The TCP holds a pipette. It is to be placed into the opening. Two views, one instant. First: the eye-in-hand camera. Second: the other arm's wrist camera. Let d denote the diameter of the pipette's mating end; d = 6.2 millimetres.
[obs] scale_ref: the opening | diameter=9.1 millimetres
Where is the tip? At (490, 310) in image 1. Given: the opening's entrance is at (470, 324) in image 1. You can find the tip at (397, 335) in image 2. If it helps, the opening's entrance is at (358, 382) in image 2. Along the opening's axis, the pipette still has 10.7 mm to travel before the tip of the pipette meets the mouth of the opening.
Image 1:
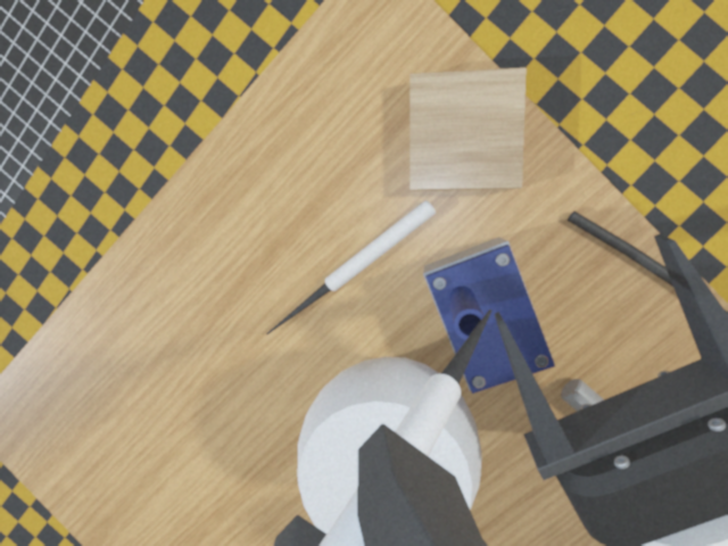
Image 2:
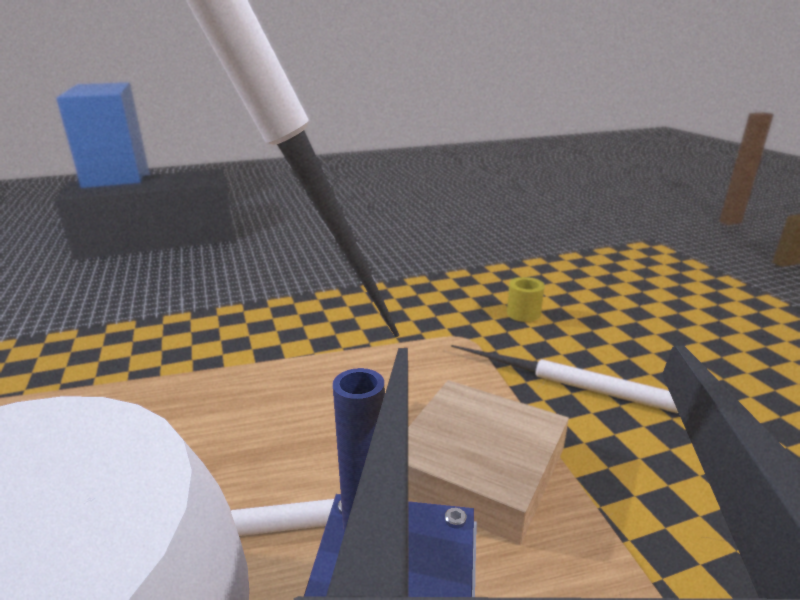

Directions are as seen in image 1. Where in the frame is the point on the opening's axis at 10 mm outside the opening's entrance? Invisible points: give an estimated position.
(472, 331)
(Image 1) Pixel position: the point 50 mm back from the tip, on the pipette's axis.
(446, 384)
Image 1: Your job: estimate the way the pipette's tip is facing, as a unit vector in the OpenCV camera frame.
[0.46, -0.35, 0.82]
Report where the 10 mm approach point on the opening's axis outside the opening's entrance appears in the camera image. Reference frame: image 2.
(356, 347)
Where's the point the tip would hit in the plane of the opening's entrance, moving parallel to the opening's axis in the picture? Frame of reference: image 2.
(397, 373)
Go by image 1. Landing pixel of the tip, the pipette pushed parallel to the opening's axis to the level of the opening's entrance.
(487, 304)
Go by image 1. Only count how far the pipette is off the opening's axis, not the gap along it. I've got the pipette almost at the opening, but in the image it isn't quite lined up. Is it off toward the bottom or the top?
top
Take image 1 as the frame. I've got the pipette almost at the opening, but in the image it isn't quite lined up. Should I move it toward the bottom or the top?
bottom
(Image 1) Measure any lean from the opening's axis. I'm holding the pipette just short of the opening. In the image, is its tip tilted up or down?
Up
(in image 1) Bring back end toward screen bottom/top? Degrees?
Toward screen top, 13°
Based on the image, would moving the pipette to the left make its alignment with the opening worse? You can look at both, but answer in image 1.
No
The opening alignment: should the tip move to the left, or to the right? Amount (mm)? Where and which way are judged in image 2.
left, 9.6 mm
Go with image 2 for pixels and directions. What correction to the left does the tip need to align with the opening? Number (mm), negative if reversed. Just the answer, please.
+9.6
